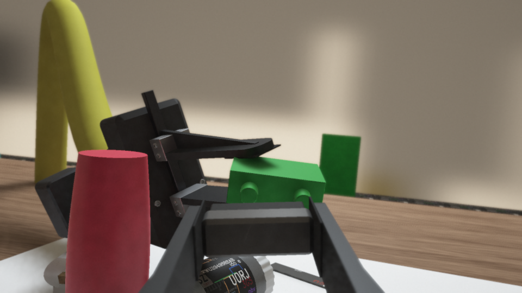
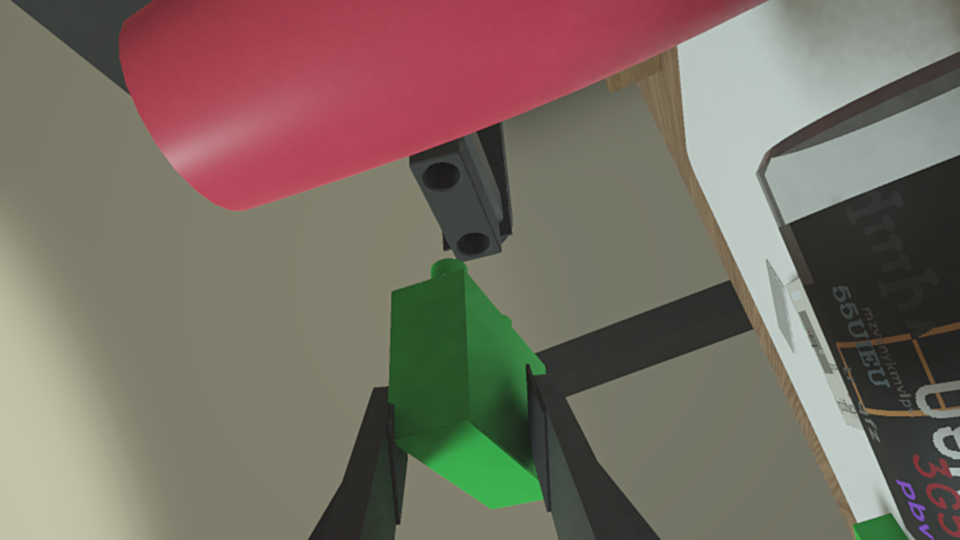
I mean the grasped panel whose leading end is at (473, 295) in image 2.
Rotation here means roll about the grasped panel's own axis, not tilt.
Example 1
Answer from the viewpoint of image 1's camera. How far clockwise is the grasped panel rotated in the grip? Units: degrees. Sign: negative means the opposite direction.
24
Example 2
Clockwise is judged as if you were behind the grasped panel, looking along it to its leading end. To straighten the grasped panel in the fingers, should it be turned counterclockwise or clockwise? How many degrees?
clockwise, 24°
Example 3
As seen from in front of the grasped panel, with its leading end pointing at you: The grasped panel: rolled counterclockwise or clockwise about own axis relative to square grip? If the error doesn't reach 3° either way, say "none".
clockwise
